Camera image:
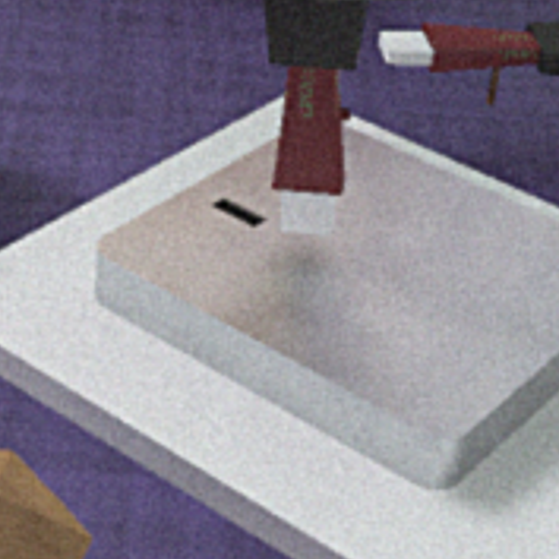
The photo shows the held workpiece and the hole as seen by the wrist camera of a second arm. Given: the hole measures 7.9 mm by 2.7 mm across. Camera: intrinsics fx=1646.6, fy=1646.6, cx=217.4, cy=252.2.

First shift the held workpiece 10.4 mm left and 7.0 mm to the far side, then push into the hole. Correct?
No. Tilt the held workpiece's top 4° right, pivoting on its bottom. Twist it 30° clockwise, as seen from its top. Then make that move, and push it straight in.
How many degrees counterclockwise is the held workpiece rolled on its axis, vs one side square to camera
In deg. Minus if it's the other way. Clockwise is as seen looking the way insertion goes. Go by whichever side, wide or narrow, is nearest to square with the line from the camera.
-6
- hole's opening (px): (239, 212)
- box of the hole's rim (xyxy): [213, 199, 264, 225]
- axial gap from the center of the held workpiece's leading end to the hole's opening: 2.8 mm
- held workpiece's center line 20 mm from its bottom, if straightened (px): (321, 110)
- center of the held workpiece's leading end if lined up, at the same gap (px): (240, 196)
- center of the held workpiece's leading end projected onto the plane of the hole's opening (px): (305, 244)
